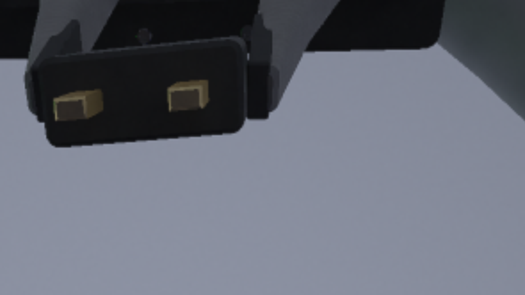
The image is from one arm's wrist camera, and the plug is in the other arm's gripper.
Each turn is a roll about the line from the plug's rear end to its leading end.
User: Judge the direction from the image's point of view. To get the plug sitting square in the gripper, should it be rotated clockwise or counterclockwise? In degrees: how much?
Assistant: 4 degrees clockwise
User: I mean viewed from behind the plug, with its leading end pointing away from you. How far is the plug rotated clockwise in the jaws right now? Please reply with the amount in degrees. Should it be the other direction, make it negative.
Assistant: +4
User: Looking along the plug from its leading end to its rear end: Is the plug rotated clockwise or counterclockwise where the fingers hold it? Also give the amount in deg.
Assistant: 4 degrees counterclockwise
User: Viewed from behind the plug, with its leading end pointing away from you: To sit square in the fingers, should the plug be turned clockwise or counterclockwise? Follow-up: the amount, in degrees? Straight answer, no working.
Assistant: 4 degrees counterclockwise
